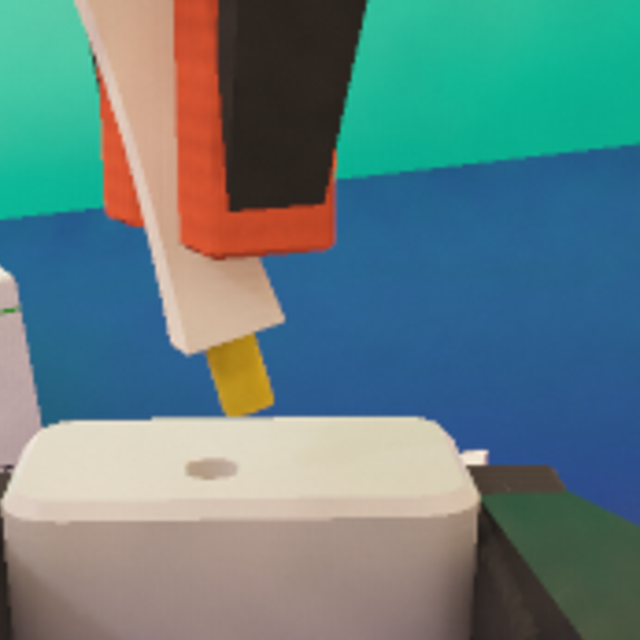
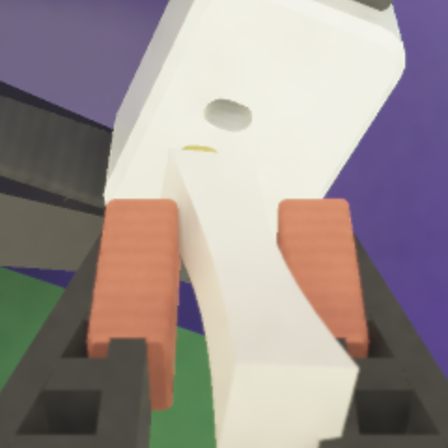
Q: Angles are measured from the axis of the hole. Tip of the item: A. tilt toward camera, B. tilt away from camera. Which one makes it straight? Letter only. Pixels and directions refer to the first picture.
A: B
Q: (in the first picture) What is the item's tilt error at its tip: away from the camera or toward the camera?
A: The tip is off by 5° toward the camera.
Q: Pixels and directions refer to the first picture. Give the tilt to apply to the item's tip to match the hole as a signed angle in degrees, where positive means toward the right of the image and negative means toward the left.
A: -17°
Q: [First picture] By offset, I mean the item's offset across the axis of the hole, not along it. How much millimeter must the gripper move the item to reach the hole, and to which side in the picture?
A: 3.2 mm to the left
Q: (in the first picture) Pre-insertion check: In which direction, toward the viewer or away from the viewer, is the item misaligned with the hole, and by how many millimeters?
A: Toward the viewer, 2.5 mm
